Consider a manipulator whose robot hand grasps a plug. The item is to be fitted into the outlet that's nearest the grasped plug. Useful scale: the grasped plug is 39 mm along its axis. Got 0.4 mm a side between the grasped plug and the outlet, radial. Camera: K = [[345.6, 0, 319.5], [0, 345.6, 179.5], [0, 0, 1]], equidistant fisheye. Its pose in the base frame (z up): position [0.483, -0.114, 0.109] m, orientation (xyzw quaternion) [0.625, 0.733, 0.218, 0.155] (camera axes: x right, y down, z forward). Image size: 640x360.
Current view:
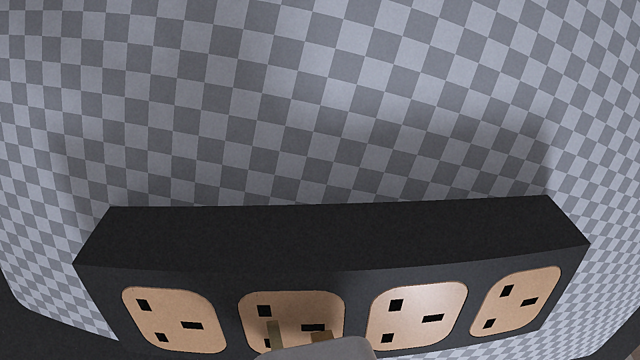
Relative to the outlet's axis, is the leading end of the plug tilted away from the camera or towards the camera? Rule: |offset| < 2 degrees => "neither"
neither
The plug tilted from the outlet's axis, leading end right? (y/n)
no
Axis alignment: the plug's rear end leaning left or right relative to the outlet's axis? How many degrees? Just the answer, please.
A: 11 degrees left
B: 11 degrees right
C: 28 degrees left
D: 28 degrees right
B
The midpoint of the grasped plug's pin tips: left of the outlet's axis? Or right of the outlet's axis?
right
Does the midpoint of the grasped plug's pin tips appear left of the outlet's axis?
no
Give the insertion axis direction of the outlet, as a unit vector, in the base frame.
[0.00, 0.00, -1.00]
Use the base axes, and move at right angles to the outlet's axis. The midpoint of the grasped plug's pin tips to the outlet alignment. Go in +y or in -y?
-y
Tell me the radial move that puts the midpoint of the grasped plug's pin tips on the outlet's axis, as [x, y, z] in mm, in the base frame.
[-0.8, -3.0, 0.0]
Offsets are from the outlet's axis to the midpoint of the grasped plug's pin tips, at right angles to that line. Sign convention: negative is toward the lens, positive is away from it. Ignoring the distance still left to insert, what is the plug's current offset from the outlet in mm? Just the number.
1
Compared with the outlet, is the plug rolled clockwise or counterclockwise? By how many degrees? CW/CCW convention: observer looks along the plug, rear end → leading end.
0 degrees
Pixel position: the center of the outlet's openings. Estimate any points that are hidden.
(292,328)
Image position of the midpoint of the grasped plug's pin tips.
(300,337)
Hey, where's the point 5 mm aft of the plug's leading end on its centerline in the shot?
(303,348)
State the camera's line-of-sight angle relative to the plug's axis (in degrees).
57
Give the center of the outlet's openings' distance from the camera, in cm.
13.3 cm
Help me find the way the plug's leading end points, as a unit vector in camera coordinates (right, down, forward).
[-0.24, -0.50, 0.83]
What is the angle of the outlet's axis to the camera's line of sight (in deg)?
55
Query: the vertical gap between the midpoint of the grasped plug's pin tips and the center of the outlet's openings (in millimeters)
3
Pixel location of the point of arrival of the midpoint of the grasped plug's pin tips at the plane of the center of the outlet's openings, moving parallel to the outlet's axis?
(300,329)
